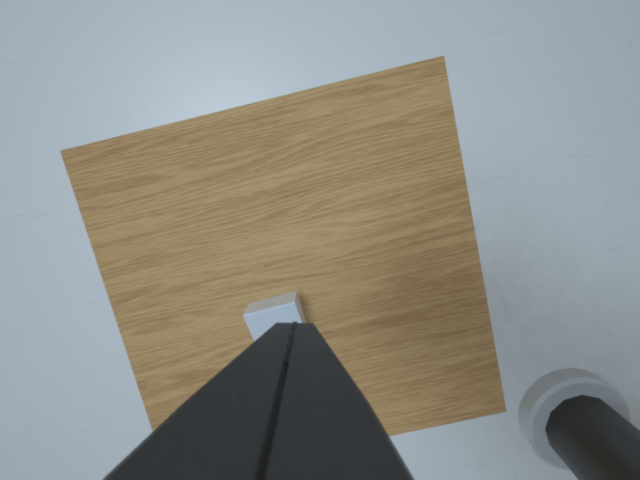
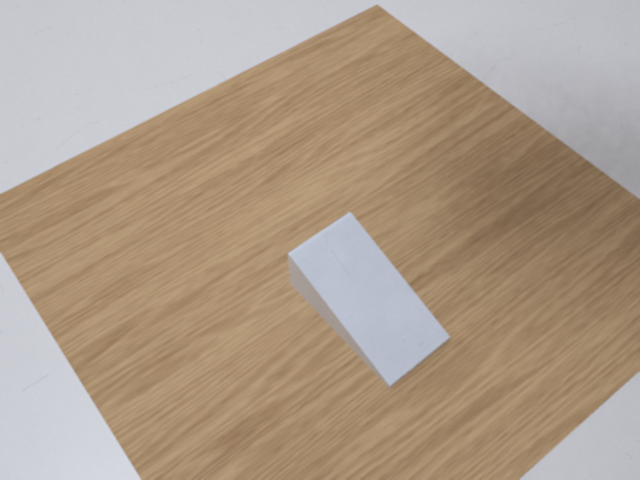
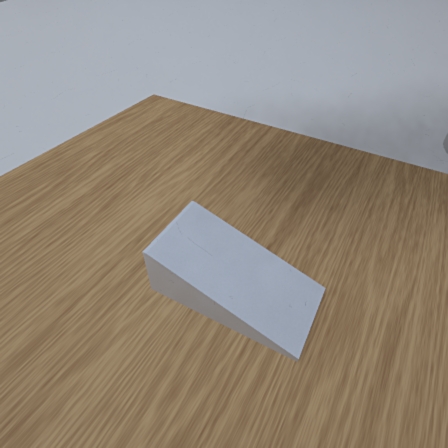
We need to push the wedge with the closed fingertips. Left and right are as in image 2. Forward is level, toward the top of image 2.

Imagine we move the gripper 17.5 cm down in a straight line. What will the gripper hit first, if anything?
Nothing
